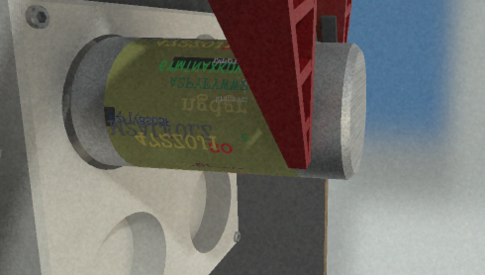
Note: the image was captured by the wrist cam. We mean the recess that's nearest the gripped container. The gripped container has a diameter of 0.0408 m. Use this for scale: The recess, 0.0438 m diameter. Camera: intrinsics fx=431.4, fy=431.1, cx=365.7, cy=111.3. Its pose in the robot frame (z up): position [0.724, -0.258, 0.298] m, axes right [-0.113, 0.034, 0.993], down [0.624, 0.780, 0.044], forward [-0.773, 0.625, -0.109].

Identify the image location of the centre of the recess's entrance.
(116, 102)
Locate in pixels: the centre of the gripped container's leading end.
(115, 101)
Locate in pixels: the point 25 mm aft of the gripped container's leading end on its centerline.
(189, 104)
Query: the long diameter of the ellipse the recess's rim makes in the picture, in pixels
135
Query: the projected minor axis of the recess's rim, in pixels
94
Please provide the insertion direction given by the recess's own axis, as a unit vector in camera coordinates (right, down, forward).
[-0.99, -0.04, 0.11]
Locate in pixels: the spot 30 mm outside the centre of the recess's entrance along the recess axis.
(204, 106)
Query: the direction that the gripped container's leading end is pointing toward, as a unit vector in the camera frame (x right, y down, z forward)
[-0.99, -0.04, 0.11]
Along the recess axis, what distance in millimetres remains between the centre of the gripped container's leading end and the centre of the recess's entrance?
1.1 mm
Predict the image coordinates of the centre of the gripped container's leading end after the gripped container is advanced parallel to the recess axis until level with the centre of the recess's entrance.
(112, 100)
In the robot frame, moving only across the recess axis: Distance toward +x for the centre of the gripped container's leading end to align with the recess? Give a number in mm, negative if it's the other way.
-1.3
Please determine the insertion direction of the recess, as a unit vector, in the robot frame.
[0.00, 0.00, -1.00]
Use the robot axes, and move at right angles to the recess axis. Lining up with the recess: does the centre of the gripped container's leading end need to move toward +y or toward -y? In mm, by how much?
1.6 mm +y
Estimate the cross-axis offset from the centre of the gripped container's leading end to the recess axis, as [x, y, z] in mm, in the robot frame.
[-1.3, 1.6, 0.0]
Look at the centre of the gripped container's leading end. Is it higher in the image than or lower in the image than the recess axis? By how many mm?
0.4 mm higher
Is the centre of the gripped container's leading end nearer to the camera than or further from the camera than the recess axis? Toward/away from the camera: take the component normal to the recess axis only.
Nearer
